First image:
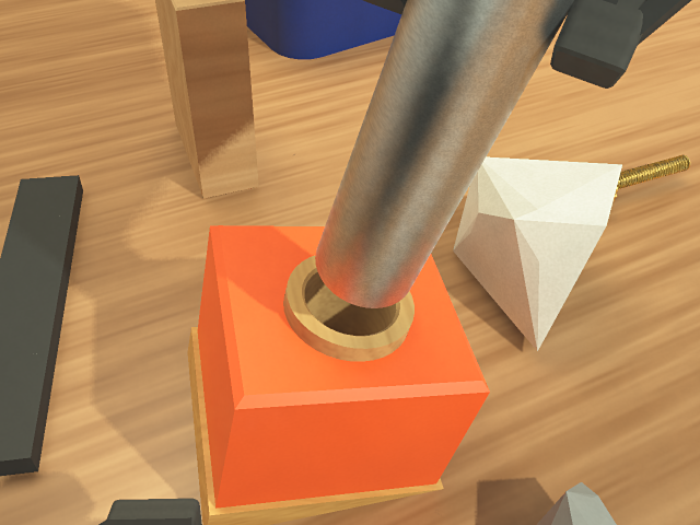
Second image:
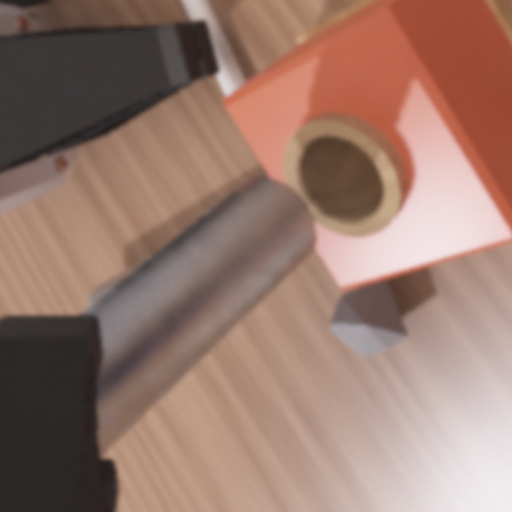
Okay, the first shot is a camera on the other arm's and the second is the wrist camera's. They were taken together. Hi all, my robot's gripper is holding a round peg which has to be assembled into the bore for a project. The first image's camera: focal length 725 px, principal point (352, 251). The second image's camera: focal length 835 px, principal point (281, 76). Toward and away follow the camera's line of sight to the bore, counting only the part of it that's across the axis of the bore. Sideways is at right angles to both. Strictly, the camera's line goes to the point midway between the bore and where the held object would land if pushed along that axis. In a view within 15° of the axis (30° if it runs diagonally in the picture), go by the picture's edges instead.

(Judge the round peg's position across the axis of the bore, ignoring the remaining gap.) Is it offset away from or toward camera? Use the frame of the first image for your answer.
Toward
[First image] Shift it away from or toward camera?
Away
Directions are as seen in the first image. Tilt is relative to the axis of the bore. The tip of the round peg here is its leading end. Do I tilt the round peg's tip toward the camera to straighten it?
Yes.
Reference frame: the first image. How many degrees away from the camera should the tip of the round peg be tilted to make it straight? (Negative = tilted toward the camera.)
-8.6°
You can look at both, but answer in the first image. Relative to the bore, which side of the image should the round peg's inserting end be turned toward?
Right
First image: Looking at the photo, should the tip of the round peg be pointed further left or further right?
It should be pointed further right.
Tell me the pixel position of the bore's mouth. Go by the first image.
(351, 297)
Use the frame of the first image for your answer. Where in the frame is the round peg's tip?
(362, 270)
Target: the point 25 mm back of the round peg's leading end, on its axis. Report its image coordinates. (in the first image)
(401, 186)
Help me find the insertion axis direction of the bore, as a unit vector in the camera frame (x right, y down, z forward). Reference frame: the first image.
[-0.22, 0.72, 0.66]
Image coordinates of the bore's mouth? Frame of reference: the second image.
(339, 180)
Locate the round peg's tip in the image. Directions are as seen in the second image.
(283, 212)
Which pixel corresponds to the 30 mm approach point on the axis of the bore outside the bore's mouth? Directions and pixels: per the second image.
(265, 257)
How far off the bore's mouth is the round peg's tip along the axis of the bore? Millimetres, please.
14 mm
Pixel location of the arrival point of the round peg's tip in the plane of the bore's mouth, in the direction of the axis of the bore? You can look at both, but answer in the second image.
(315, 179)
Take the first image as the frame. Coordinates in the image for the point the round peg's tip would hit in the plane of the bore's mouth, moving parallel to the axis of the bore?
(347, 316)
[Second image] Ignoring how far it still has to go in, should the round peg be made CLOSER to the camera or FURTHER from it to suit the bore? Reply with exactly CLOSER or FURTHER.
CLOSER
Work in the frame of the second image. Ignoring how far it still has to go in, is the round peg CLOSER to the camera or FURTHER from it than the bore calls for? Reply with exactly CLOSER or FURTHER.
FURTHER
